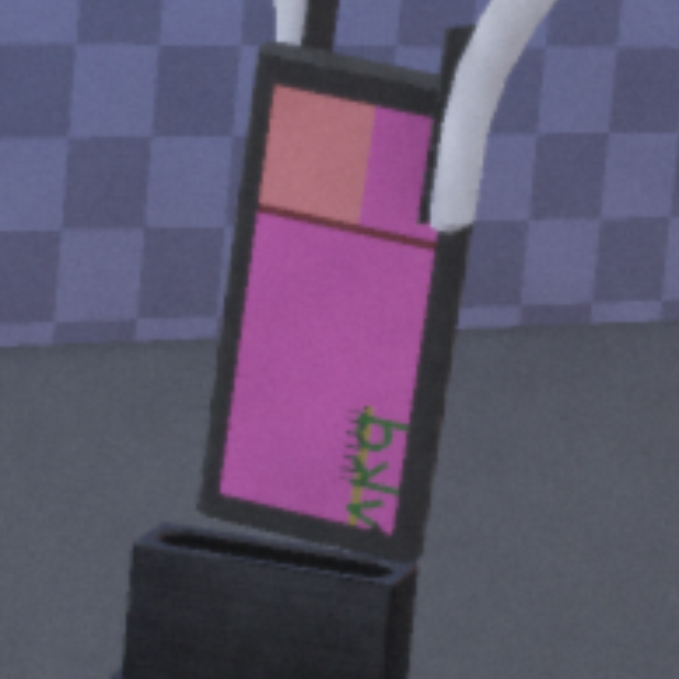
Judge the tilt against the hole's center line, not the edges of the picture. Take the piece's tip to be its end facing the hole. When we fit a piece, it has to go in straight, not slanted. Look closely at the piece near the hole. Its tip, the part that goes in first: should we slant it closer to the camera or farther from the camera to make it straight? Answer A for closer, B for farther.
A

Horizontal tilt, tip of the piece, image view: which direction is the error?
Left

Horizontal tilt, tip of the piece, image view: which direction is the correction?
Right

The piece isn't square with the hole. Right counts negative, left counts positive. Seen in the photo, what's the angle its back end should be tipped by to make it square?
3°

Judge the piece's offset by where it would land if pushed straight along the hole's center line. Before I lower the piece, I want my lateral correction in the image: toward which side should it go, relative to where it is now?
The left.

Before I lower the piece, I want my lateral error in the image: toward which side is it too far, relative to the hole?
The right.

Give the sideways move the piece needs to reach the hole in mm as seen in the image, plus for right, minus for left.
-5.5 mm

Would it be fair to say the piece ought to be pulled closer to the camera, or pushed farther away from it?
pushed

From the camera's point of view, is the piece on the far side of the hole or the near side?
The near side

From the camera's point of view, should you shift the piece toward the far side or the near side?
The far side

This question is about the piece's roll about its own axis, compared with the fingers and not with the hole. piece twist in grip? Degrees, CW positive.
-29°
